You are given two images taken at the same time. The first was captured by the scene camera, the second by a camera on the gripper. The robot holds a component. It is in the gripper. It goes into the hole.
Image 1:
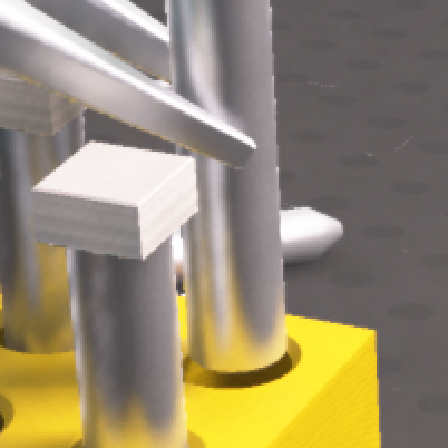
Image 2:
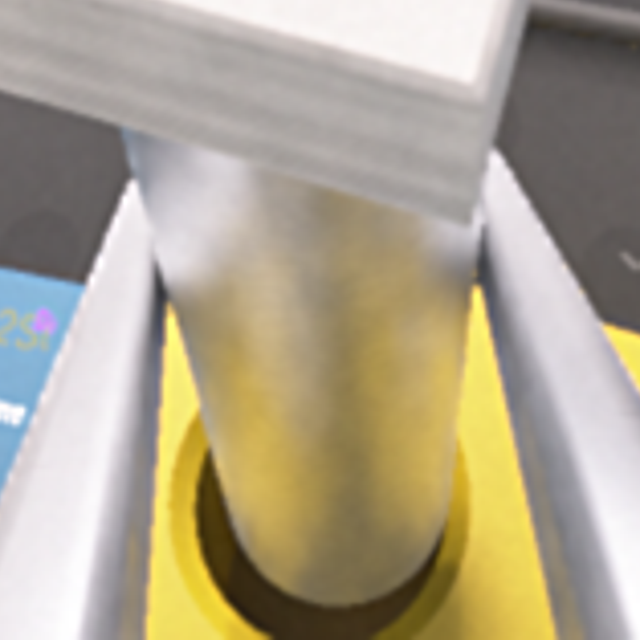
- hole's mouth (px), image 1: [235, 356]
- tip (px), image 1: [237, 354]
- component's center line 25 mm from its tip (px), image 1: [231, 235]
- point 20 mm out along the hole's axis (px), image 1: [229, 263]
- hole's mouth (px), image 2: [319, 496]
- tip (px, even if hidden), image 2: [338, 480]
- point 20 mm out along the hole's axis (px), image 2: [311, 424]
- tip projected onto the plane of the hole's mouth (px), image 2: [339, 485]
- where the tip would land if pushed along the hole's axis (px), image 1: [238, 361]
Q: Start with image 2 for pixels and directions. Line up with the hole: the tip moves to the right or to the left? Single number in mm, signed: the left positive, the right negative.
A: 2
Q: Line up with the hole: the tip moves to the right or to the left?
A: left
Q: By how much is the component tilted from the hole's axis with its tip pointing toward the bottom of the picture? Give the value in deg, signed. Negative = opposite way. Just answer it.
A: 0
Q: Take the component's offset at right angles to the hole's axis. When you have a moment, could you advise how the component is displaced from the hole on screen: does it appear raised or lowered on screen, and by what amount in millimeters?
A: Raised, 1 mm
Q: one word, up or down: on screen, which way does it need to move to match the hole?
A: down
